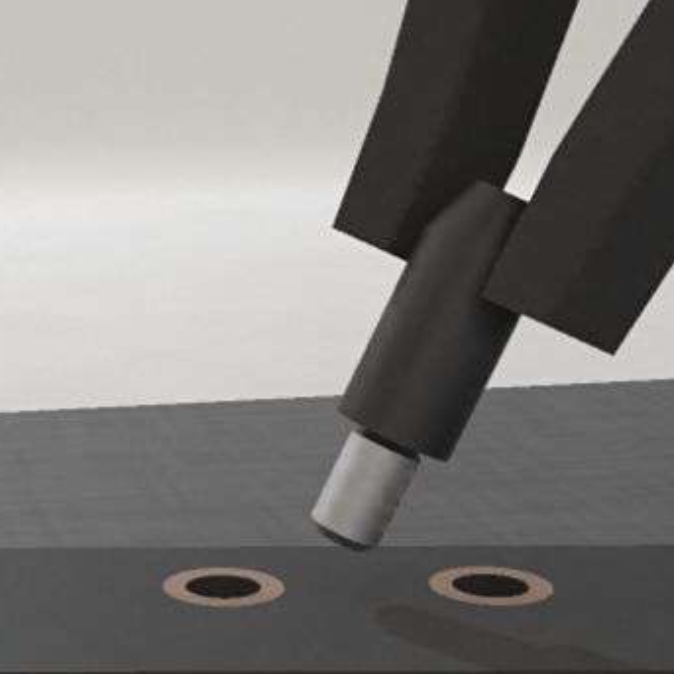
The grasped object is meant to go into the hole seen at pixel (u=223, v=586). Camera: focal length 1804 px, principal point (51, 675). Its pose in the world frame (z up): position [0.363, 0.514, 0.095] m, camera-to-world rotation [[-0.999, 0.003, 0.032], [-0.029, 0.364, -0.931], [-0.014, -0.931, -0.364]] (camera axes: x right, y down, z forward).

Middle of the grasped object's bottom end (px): (339, 540)
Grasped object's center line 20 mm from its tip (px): (414, 388)
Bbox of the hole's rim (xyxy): [185, 575, 261, 599]
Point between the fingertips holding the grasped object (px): (468, 290)
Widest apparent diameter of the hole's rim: 76 px
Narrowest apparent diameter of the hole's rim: 24 px
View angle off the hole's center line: 71°
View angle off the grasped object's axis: 82°
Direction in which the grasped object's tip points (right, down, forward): [-0.40, 0.87, 0.28]
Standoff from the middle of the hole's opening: 0.64 cm
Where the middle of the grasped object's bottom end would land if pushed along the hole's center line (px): (337, 590)
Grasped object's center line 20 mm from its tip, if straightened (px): (347, 376)
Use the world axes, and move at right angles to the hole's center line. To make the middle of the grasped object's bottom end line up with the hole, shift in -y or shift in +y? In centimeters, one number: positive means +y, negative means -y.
-0.16
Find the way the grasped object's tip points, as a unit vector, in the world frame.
[0.41, 0.07, -0.91]
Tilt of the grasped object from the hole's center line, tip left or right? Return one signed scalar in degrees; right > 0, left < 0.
-24
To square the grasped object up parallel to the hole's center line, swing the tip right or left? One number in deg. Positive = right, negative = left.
24
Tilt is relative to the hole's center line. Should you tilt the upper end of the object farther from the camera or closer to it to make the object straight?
closer
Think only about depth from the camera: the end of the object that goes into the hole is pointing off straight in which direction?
Toward the camera
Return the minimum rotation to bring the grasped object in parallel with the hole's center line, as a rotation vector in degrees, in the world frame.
[-4, 24, 0]
